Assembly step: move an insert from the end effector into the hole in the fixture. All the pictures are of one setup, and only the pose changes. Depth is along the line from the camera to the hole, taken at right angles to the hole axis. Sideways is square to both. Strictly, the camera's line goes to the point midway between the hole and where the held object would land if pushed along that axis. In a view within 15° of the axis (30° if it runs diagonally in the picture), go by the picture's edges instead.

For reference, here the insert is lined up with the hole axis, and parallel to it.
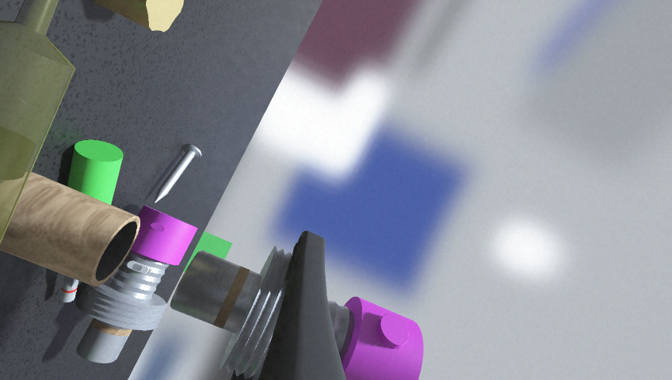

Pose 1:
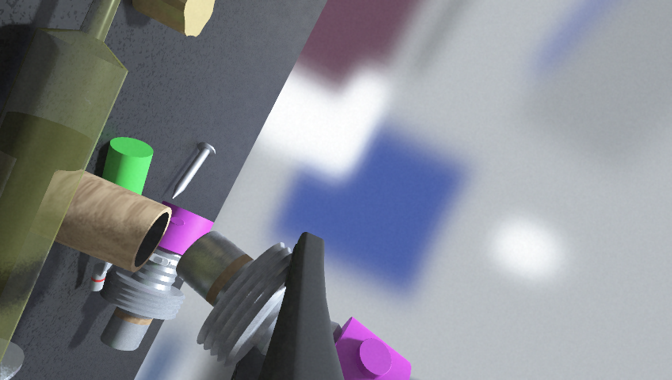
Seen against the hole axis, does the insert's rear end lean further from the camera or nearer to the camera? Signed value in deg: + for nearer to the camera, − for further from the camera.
14

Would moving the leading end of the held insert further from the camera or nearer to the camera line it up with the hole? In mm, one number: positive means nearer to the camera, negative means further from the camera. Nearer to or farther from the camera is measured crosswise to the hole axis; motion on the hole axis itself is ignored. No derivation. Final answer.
1.9

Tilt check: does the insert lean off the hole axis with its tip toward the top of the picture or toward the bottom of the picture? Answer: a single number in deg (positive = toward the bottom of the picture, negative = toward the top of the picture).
-16
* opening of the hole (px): [152, 239]
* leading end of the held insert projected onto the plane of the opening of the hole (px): [156, 235]

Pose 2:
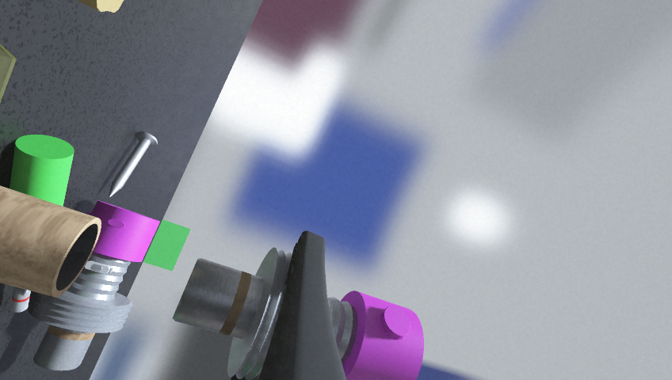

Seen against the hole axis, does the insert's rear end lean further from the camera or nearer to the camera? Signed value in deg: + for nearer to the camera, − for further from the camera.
0

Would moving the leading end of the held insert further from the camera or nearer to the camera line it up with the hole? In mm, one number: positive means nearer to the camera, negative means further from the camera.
-0.1

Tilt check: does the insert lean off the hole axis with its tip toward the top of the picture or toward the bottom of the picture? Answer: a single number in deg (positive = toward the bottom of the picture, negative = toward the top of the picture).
0
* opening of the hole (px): [78, 256]
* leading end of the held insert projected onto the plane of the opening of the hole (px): [78, 255]

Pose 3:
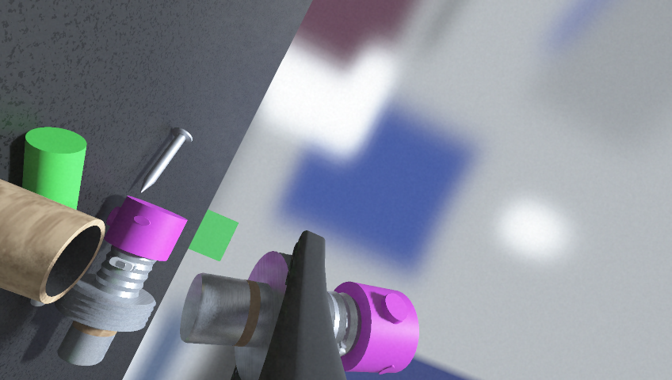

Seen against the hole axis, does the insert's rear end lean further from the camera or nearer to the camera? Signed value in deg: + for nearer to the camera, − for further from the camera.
-17

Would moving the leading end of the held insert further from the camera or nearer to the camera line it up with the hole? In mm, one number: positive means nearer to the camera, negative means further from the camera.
4.8

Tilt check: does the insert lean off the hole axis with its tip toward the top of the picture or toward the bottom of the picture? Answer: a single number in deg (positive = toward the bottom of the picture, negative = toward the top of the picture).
13
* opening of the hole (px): [75, 260]
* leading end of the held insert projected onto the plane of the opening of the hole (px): [82, 264]

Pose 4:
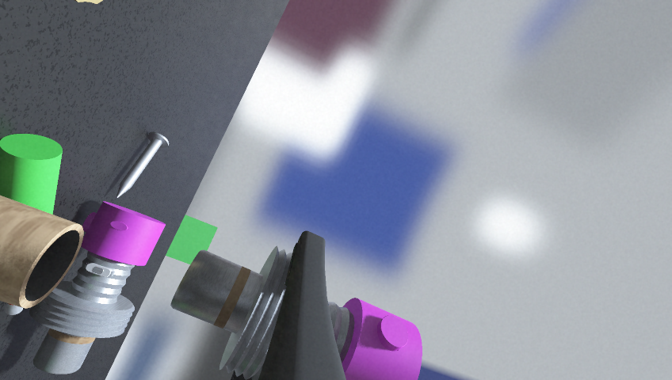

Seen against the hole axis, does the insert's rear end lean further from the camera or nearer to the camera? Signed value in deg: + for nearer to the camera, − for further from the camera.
1

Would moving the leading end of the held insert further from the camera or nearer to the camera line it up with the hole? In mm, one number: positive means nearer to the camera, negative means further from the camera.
7.7

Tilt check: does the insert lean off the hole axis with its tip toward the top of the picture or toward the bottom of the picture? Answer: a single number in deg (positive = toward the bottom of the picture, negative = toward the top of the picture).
-3
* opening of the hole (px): [54, 264]
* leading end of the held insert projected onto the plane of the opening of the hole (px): [83, 240]

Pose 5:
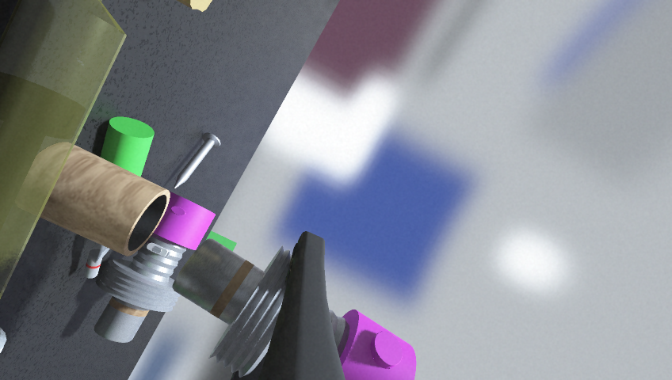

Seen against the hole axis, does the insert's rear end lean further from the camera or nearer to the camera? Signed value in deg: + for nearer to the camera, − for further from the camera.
1

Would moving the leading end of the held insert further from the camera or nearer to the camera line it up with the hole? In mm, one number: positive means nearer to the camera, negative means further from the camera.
2.3

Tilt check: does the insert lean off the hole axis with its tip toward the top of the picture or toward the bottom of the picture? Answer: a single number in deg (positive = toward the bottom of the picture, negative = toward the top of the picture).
-7
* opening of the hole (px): [148, 222]
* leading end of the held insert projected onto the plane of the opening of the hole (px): [140, 239]
